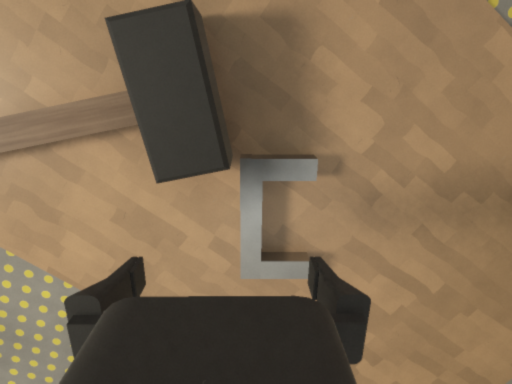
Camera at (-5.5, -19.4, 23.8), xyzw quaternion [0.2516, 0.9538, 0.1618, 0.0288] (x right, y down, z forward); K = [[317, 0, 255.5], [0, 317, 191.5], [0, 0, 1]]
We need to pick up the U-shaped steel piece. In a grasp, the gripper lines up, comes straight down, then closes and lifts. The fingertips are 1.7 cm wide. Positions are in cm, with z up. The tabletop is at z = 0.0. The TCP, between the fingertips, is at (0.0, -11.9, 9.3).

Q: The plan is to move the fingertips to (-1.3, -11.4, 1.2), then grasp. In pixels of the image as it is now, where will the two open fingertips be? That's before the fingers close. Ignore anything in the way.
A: (195, 208) and (307, 208)

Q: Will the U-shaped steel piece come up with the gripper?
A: Yes

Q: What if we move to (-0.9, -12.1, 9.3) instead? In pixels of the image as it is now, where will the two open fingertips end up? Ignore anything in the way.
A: (156, 259) and (321, 259)

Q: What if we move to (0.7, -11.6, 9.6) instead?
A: (135, 283) and (300, 283)

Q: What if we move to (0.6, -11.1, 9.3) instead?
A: (144, 285) and (304, 284)

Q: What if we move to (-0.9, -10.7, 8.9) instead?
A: (173, 275) and (331, 275)

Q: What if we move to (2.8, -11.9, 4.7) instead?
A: (131, 250) and (259, 250)
